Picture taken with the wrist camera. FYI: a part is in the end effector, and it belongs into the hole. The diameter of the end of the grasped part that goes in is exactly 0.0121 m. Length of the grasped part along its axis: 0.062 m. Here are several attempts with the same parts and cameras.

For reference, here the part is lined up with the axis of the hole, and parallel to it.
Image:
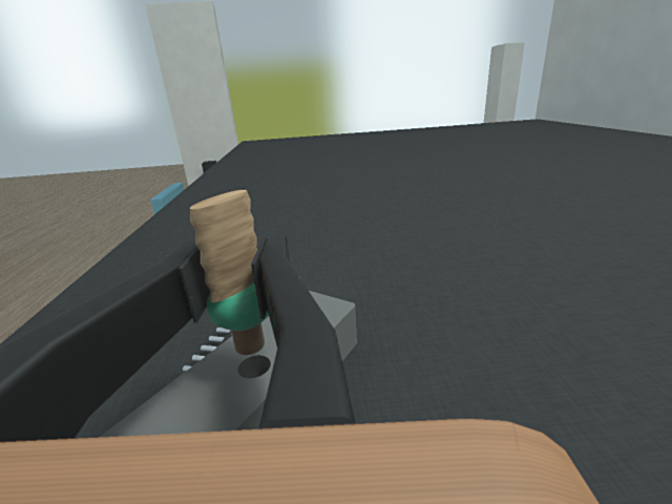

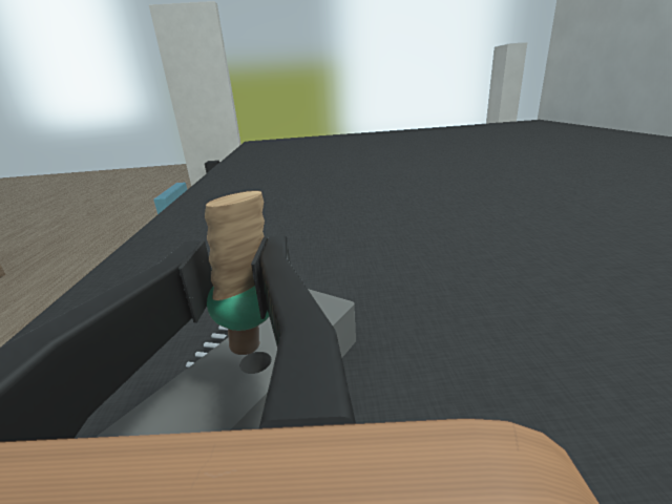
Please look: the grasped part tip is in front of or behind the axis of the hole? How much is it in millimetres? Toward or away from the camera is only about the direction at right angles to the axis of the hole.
in front, 3.7 mm
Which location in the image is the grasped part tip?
(244, 345)
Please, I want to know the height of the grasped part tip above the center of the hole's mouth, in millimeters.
12.9 mm
